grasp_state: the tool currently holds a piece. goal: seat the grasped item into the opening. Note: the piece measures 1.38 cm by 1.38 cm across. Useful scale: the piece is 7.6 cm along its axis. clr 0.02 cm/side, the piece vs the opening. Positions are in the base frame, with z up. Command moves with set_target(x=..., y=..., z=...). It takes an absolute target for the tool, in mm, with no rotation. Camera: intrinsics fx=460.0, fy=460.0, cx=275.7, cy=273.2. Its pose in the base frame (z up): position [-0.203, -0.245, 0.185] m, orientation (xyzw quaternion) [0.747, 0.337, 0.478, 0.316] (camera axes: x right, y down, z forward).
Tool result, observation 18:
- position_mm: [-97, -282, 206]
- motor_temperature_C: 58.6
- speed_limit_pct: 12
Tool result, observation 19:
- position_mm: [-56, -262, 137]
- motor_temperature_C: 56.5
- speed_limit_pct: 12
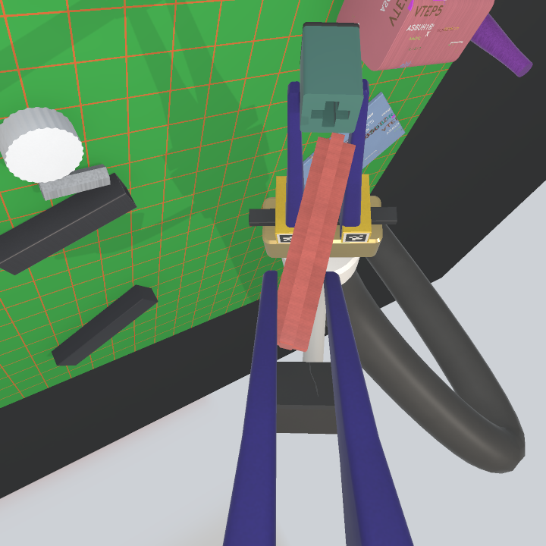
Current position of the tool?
[-56, -262, 137]
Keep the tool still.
set_target(x=-56, y=-262, z=137)
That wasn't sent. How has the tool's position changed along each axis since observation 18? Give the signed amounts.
[41, 20, -69]
